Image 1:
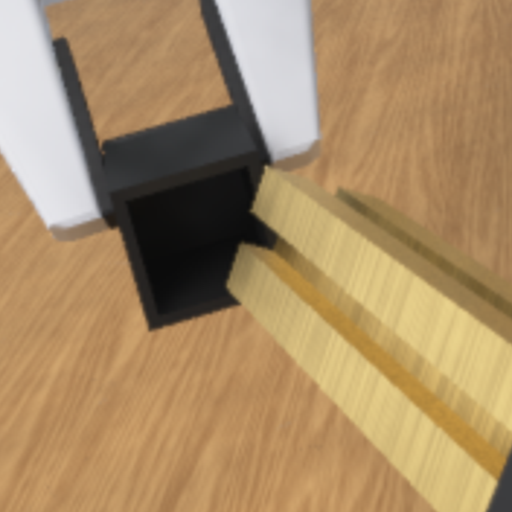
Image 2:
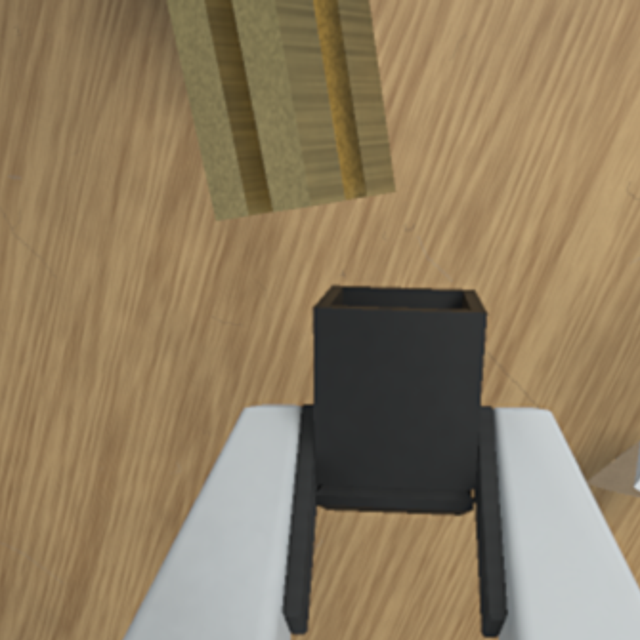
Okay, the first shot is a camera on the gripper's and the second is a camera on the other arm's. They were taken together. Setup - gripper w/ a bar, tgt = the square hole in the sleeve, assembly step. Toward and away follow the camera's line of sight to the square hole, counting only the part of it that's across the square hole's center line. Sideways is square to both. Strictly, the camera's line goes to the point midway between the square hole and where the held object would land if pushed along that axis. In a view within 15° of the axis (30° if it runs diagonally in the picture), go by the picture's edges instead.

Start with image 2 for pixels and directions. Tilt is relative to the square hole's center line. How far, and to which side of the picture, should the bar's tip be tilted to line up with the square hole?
10° to the left

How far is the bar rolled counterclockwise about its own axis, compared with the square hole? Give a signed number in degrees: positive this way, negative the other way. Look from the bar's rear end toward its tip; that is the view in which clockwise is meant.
-34

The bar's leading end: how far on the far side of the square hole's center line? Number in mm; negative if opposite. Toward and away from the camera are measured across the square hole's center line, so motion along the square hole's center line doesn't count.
0.8
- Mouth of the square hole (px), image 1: (202, 241)
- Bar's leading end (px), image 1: (303, 242)
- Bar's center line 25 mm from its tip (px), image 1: (385, 309)
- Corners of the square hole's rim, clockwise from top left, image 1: (125, 201), (247, 165), (278, 280), (158, 316)
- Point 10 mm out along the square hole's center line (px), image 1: (211, 269)
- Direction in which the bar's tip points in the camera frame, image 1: [-0.30, -0.14, 0.95]
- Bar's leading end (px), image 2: (307, 206)
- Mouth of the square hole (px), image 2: (401, 297)
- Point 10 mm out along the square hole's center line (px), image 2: (404, 210)
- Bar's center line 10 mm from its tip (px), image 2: (290, 112)
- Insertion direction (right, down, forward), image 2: [-0.03, 0.94, 0.35]
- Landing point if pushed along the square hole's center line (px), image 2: (308, 294)
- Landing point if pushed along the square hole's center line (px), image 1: (289, 215)
